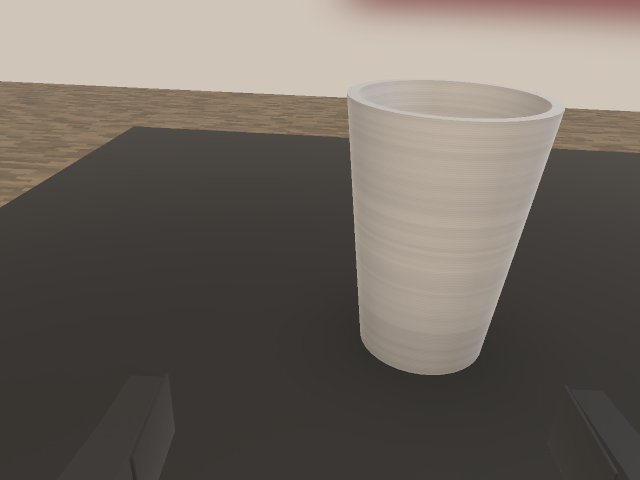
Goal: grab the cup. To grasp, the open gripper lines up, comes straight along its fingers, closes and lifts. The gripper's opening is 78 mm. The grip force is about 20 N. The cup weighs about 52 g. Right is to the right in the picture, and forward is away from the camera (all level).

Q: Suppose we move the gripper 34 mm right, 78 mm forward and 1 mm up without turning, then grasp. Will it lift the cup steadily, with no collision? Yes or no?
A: Yes

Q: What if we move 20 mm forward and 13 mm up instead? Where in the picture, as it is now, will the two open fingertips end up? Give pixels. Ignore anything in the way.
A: [188, 296] and [531, 307]

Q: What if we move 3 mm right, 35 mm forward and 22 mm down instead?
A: [219, 372] and [497, 381]

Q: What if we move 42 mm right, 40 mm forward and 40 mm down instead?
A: [354, 413] and [609, 421]

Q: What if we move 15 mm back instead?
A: [150, 464] and [588, 478]
